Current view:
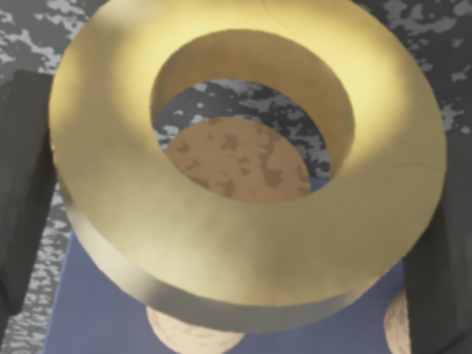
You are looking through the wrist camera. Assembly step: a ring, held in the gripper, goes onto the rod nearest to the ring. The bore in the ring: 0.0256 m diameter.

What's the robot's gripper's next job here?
Tilt the ring's rear end 2.9 deg further from the camera, pivoting on its leading end. Move the ring 1 mm further from the camera. Then push it straight on.
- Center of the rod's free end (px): x=234, y=179
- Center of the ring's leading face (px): x=238, y=154
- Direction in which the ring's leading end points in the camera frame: [-0.13, 0.52, 0.84]
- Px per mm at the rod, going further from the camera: 5.7
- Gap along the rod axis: 8 mm
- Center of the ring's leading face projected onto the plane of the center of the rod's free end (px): x=230, y=184
